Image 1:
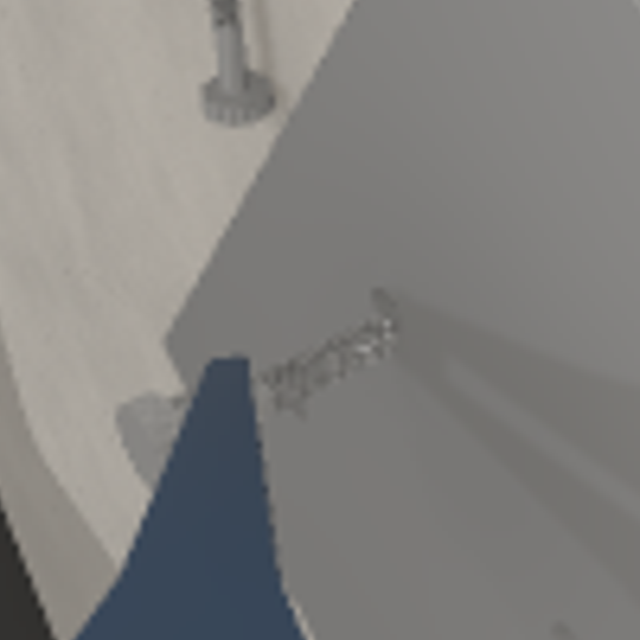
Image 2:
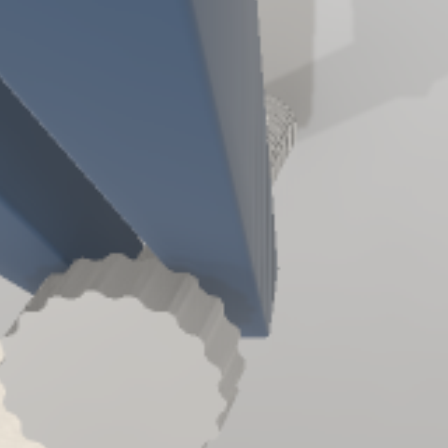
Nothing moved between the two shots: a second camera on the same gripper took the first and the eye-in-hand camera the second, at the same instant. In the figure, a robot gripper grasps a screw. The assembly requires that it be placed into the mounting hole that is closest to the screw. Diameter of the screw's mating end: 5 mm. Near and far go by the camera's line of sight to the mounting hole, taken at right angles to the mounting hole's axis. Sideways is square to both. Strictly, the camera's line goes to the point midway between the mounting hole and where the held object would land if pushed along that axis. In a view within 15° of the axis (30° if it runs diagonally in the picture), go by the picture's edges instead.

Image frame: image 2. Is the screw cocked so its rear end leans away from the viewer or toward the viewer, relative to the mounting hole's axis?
Toward
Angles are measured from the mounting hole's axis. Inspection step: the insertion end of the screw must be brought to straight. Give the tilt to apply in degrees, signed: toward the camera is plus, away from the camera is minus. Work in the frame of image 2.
3°
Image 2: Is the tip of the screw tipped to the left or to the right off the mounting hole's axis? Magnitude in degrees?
Right, 3°
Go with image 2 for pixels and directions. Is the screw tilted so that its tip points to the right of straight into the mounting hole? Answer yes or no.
yes
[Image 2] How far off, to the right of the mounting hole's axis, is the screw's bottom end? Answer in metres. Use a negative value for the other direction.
0.0029
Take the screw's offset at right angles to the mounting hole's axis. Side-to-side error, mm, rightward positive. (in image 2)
2.9 mm
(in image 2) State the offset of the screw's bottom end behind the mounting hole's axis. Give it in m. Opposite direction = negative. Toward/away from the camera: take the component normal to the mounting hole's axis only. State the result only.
-0.0016
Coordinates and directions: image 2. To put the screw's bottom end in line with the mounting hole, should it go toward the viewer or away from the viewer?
Away
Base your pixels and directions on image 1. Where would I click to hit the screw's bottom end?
(384, 334)
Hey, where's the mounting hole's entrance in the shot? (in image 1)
(386, 310)
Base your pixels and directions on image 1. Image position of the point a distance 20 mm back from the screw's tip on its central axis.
(246, 403)
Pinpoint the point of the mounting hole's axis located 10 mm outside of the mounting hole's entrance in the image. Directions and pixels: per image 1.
(314, 342)
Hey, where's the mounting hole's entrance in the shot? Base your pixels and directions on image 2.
(217, 121)
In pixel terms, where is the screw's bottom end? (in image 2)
(263, 124)
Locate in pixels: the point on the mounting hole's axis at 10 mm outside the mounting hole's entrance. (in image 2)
(182, 195)
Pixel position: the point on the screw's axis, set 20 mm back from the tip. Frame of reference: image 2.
(183, 263)
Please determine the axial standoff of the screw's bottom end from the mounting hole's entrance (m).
0.0007 m
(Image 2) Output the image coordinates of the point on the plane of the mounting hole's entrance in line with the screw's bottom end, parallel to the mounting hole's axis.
(265, 120)
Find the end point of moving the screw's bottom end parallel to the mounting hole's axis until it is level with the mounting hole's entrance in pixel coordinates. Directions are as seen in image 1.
(389, 332)
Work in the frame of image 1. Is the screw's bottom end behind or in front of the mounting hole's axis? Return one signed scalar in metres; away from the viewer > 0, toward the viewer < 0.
0.0021
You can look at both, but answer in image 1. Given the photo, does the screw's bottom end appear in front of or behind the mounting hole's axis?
Behind
